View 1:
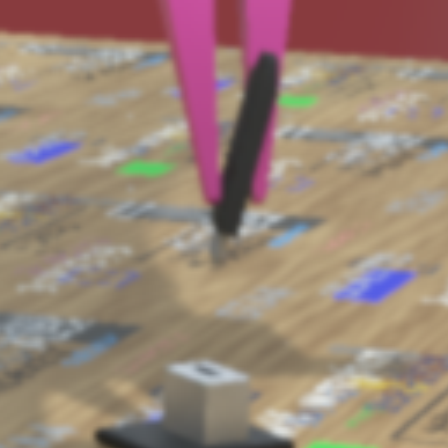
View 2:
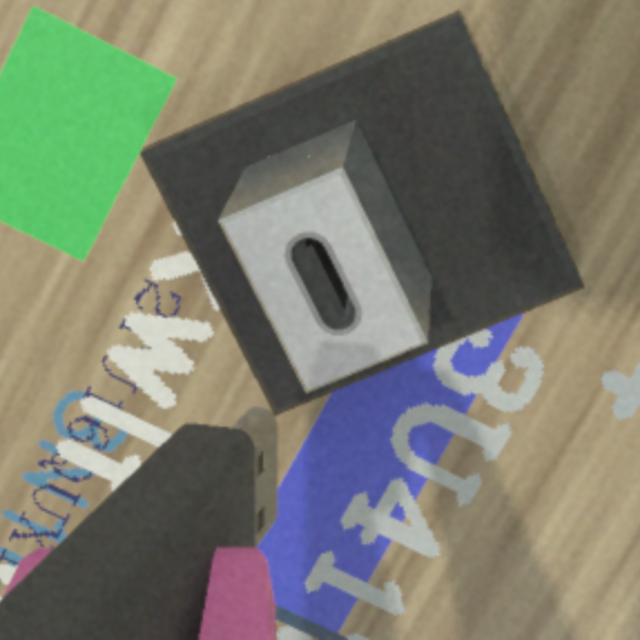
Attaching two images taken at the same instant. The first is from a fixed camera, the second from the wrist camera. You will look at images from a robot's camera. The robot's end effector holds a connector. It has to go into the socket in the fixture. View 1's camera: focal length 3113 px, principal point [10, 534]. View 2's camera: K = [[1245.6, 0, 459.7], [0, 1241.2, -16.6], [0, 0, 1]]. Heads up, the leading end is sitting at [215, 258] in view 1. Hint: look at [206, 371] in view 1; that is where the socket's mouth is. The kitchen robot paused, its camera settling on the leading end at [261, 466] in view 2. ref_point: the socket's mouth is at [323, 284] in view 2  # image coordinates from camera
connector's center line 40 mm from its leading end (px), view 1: [263, 83]
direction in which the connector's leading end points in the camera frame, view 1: [-0.23, 0.90, 0.36]
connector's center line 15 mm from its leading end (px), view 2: [158, 591]
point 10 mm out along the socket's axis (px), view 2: [309, 338]
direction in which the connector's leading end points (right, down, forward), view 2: [0.21, -0.07, 0.97]
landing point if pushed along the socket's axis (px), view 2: [307, 300]
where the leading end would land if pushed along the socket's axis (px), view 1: [212, 369]

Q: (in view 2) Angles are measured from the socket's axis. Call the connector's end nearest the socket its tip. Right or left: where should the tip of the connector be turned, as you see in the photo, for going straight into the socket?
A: left

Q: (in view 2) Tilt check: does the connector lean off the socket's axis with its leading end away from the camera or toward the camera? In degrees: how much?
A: away, 3°

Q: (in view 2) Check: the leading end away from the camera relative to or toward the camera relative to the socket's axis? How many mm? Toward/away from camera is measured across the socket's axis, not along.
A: away, 1.8 mm

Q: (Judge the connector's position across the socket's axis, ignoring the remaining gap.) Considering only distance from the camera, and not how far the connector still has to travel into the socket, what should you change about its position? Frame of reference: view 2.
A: Move it closer to the camera

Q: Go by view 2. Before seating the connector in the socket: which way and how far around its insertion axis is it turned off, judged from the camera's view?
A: clockwise 24°

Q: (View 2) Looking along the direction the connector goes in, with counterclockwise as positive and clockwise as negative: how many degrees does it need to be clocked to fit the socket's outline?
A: 24°

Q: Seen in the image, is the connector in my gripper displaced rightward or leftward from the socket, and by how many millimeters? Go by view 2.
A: Leftward, 1.0 mm

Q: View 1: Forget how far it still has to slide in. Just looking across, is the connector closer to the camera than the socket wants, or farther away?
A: farther away

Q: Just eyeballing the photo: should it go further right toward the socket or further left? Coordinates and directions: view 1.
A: It should go further left.

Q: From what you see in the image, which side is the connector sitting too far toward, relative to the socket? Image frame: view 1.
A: The right
